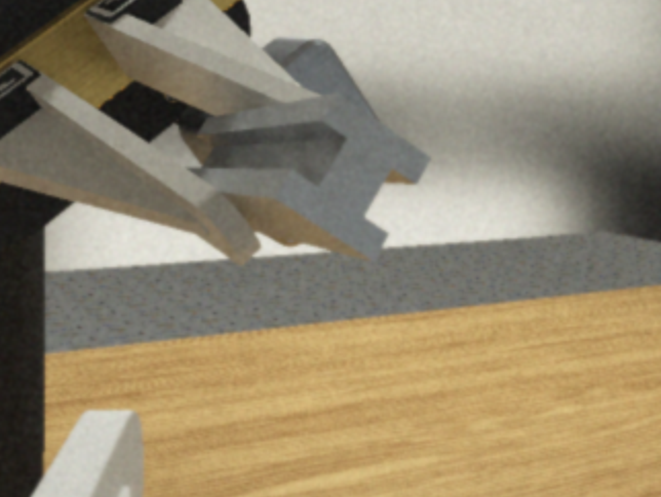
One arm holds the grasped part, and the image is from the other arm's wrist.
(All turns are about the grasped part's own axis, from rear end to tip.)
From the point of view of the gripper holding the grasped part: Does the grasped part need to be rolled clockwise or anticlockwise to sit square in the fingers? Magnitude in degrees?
Anticlockwise, 19°
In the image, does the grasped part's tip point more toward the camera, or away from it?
Toward
